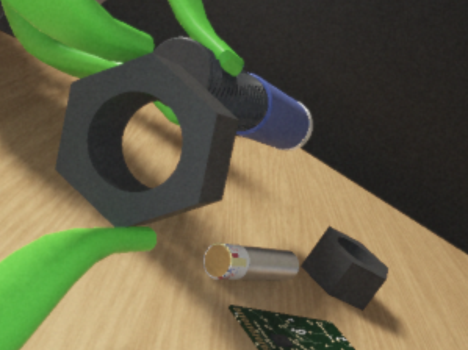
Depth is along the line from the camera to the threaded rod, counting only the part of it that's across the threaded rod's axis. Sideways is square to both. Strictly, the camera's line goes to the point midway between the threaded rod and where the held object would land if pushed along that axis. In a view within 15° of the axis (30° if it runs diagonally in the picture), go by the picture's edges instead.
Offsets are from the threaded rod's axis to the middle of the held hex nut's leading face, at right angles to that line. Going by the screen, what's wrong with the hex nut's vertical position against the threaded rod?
It's low
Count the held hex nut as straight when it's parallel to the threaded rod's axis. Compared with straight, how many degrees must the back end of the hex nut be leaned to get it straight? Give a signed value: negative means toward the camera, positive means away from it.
+5.0°
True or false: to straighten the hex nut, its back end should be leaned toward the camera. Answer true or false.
false
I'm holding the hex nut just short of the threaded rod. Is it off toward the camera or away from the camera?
It's off toward the camera.
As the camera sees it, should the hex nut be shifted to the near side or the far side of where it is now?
the far side
